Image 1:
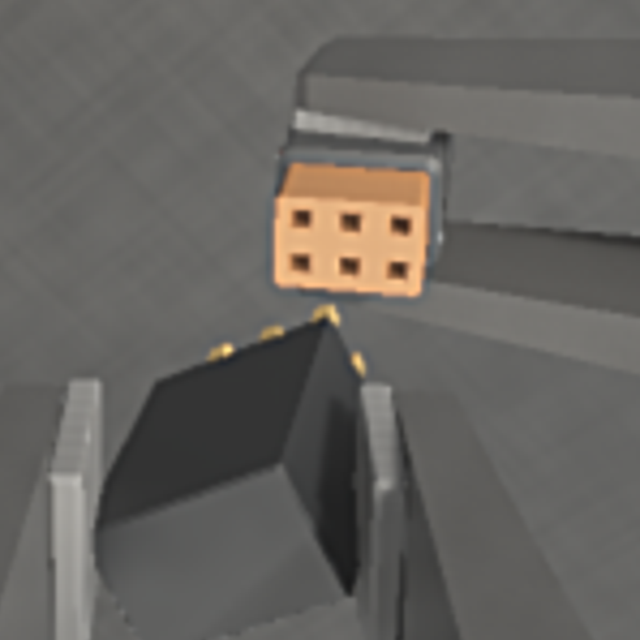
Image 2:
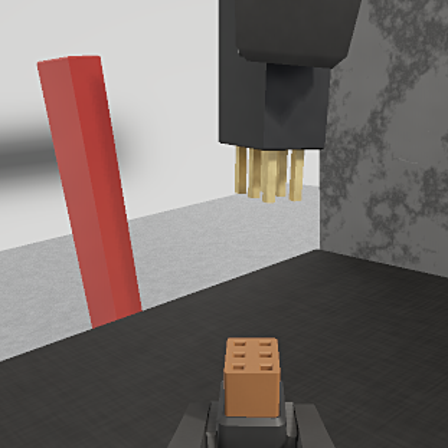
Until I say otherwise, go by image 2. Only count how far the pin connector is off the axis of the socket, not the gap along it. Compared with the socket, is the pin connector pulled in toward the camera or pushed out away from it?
Pushed out

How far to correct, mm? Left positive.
2.3 mm

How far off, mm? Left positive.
-2.3 mm

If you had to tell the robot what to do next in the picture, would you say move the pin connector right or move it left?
I'd say move it left.
